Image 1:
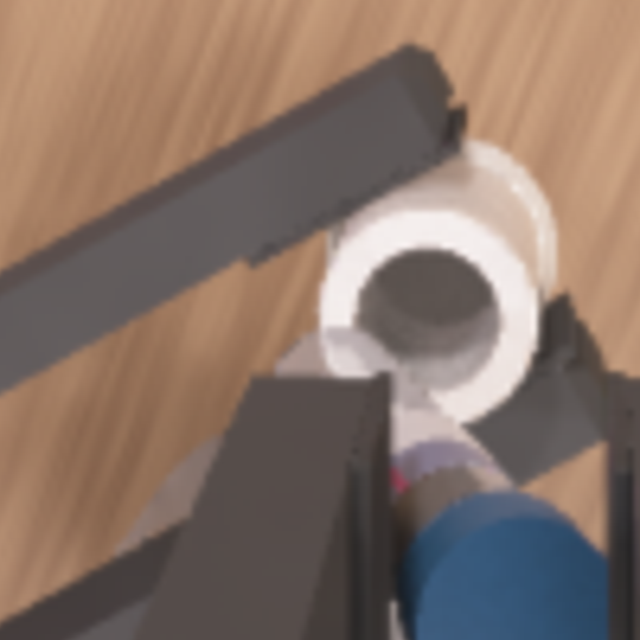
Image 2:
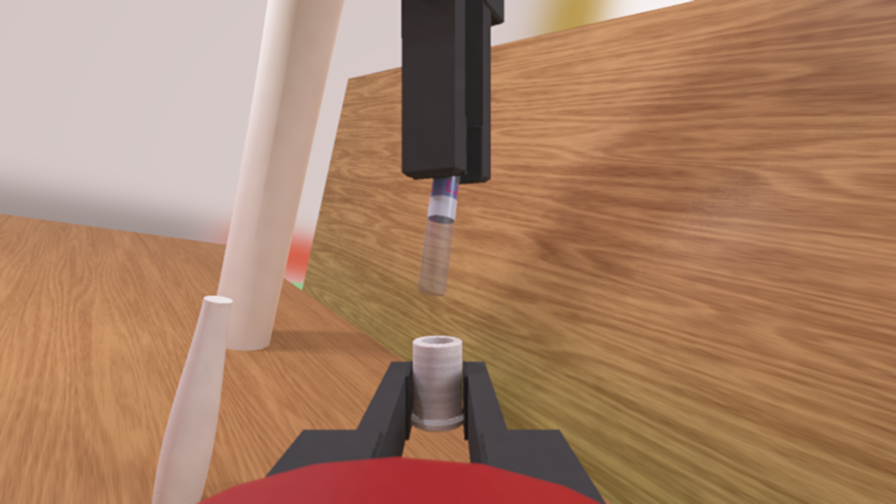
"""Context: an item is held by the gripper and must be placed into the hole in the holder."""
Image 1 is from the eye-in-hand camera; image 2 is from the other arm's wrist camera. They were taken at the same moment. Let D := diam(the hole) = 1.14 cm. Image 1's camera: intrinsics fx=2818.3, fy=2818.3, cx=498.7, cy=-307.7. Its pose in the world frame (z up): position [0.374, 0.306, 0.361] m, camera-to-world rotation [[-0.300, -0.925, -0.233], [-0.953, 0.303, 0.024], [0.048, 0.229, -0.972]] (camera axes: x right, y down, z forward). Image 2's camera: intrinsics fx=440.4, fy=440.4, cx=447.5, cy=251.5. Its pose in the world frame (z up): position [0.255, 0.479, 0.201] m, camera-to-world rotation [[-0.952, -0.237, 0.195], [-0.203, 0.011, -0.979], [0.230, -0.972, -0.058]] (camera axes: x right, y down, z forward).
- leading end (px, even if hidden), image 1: (333, 389)
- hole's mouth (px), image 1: (427, 320)
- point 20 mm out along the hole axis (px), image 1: (413, 385)
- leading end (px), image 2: (431, 294)
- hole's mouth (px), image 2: (437, 340)
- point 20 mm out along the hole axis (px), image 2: (437, 282)
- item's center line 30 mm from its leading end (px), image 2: (442, 208)
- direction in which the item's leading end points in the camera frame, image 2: [-0.12, 0.97, -0.23]
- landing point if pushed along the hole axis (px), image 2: (431, 344)
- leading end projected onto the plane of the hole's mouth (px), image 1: (351, 335)
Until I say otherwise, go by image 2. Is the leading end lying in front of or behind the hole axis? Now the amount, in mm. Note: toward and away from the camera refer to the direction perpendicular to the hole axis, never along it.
in front, 5.6 mm
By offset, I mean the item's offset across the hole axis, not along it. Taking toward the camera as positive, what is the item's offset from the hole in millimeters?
5.6 mm
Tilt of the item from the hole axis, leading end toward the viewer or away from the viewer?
toward
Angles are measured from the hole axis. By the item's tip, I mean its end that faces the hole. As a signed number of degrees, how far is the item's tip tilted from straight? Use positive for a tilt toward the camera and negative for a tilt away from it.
+14°
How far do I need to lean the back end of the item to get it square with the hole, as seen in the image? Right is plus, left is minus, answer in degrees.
-7°
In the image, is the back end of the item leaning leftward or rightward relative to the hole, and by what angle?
Rightward, 7°
